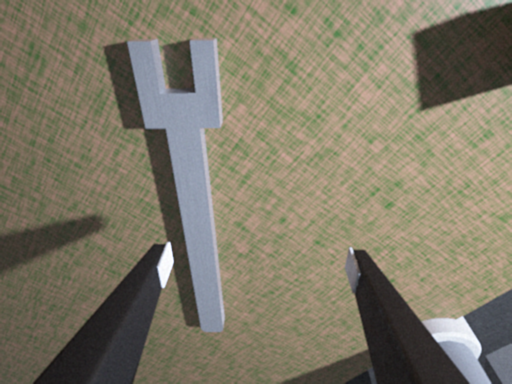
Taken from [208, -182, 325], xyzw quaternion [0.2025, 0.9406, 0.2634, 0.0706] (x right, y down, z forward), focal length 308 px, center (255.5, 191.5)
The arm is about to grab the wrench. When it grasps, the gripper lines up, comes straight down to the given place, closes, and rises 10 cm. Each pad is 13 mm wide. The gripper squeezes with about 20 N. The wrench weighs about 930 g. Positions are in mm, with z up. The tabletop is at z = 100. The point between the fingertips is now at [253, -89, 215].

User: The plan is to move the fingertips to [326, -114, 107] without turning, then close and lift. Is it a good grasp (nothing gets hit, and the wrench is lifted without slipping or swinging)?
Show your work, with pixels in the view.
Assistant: Open fingertips: [111, 164] and [216, 167]
Their height above the table: 7 mm
Way in: clear.
The fingers overlap it by 8 mm from their tips.
Width at the pads: 25 mm
Once gripped, the pads press on it about 10° from head-on.
Weight: about 930 g
Center of mass: [197, 210], 43 mm horizontally from the middle of where it's gripped
That's more twist than the pads can resist.
Answer: No

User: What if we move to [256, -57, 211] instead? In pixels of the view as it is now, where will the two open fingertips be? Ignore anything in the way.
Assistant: [200, 289] and [356, 294]

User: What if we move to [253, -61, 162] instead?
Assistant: [214, 226] and [340, 229]

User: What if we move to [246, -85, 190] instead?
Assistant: [195, 222] and [349, 226]

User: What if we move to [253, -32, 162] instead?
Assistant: [234, 255] and [352, 259]

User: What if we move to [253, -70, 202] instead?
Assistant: [196, 259] and [351, 264]

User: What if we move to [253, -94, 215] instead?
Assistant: [165, 245] and [343, 250]

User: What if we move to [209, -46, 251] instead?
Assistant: [294, 352] and [500, 359]
